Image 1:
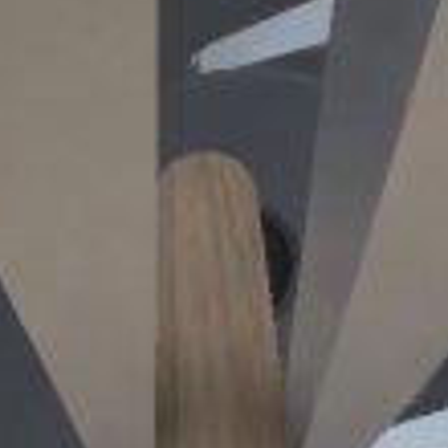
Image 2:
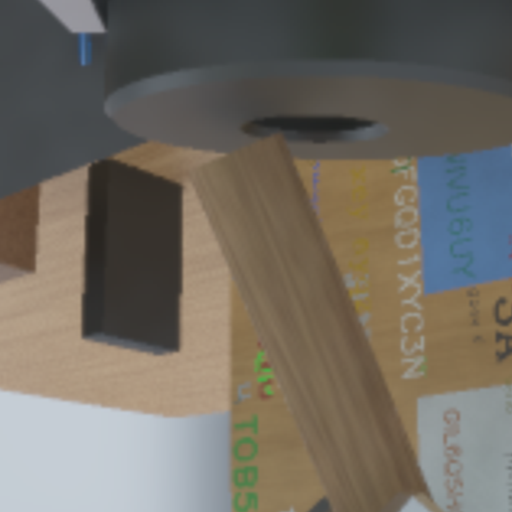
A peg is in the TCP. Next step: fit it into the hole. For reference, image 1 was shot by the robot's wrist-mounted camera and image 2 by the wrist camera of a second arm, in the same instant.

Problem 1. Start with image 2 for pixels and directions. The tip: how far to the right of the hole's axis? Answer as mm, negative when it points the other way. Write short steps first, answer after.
Tip at [234, 151], hole at [314, 129]
Gap along the axis ≈ 3.0 mm
Pushed straight in, it lands at [234, 128]
Its miss has a component of 79.6 px to the left
Scale that way ≈ 7.65 px/mm
Offset = 79.6 / 7.65 = 10.4 mm
So: -10.4
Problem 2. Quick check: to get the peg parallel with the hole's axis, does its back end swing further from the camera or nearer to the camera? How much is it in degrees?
nearer, 10°
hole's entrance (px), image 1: [231, 267]
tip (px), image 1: [205, 196]
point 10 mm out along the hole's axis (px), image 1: [236, 271]
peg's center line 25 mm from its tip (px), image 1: [211, 288]
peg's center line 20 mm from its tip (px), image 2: [293, 291]
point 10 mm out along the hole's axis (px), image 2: [313, 205]
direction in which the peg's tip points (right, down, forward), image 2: [-0.39, -0.91, -0.11]
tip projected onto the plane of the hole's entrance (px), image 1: [204, 196]
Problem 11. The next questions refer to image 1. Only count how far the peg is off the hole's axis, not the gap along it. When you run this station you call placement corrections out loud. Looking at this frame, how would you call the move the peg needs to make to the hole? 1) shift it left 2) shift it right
2
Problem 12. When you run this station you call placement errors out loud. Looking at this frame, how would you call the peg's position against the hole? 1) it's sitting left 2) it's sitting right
1
